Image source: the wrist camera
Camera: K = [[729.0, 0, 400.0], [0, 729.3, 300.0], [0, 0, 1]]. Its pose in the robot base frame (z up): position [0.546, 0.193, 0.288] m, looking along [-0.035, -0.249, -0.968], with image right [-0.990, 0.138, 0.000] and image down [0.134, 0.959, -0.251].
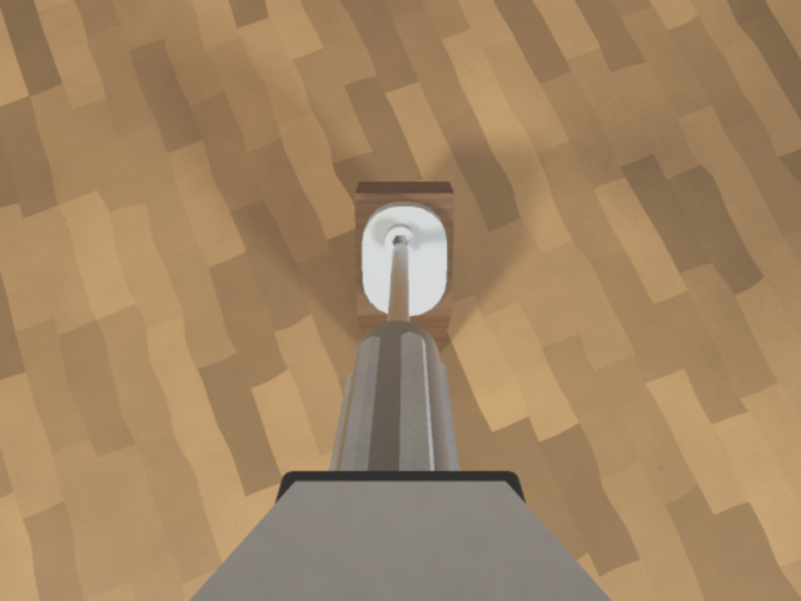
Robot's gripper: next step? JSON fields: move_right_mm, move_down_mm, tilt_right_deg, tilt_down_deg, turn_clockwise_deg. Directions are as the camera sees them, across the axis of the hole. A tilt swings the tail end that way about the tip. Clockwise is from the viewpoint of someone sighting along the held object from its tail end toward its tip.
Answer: {"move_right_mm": -0.1, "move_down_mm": -0.1, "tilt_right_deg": 0, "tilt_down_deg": 0, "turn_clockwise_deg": 0}
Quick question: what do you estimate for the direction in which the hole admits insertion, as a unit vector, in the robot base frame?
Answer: [-0.07, -0.53, -0.85]
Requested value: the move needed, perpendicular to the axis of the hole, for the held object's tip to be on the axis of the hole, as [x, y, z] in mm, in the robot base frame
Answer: [0.1, -0.1, 0.0]
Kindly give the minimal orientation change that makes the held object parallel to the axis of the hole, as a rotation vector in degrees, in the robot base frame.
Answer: [-1, 0, 0]
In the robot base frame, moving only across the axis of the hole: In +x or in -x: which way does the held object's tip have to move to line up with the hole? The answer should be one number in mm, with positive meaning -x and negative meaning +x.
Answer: -0.1
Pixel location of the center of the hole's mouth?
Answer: (400, 242)
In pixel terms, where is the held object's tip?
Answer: (400, 250)
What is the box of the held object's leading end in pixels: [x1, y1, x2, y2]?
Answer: [392, 243, 407, 256]
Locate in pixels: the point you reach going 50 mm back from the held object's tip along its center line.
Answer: (398, 304)
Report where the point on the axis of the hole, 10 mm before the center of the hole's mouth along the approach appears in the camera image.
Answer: (400, 250)
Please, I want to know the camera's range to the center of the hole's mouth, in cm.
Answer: 21.1 cm
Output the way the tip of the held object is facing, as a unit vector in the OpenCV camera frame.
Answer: [0.01, -0.30, 0.96]
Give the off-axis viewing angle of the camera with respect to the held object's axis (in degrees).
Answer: 13.2°
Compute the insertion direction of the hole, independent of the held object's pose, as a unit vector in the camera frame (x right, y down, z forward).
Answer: [0.00, -0.30, 0.95]
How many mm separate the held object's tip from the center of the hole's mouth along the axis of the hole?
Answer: Can't tell exactly when looking along the axis: about 0 to 18 mm. A side view would help.
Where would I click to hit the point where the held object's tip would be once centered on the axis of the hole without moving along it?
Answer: (400, 249)
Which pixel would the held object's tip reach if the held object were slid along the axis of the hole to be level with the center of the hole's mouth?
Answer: (400, 242)
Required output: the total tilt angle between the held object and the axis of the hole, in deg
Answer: 0.6°
